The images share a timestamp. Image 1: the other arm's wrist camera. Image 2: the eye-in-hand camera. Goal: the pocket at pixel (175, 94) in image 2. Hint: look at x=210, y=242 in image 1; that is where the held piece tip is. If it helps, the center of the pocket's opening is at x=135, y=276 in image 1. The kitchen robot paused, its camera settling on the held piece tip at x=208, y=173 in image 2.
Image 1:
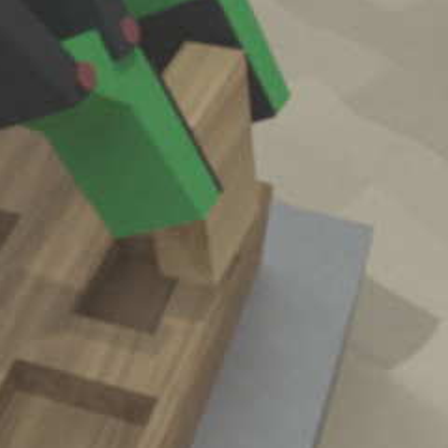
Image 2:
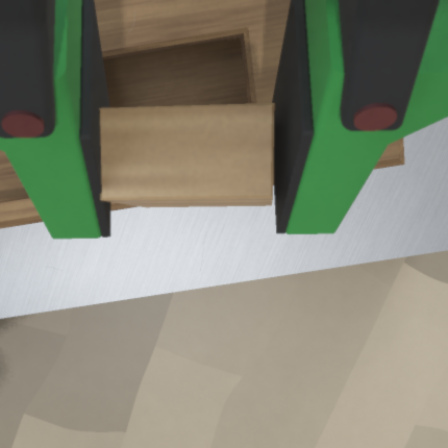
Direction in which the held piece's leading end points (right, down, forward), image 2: [0.12, -0.19, 0.97]
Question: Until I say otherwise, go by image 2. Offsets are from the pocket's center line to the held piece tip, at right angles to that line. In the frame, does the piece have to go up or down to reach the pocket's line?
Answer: It has to go up in the frame.
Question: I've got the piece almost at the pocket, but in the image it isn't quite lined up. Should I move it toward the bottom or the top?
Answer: top
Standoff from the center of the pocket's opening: 10.9 mm
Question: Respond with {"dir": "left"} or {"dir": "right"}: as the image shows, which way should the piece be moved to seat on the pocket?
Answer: {"dir": "left"}
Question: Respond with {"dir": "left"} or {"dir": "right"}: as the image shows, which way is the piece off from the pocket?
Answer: {"dir": "right"}
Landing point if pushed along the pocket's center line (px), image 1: x=206, y=281
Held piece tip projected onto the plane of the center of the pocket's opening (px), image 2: x=205, y=168
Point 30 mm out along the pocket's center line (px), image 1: x=143, y=163
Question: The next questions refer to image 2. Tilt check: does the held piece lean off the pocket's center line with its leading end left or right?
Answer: Right
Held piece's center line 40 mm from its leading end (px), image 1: x=189, y=85
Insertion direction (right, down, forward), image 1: [-0.05, 0.75, 0.67]
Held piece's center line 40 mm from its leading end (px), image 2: x=185, y=153
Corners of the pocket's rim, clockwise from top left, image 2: x=92, y=58, x=244, y=32, x=255, y=129, x=109, y=153
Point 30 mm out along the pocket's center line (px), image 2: x=175, y=93
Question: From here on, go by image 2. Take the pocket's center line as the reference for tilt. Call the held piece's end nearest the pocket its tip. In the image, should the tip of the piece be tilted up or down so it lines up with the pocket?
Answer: up
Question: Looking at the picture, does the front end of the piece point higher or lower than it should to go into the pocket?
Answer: lower
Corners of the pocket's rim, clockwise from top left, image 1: x=118, y=225, x=193, y=244, x=154, y=332, x=73, y=310
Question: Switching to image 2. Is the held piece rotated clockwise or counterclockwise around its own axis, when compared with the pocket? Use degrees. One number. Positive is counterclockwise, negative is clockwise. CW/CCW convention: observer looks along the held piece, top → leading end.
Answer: -7.8
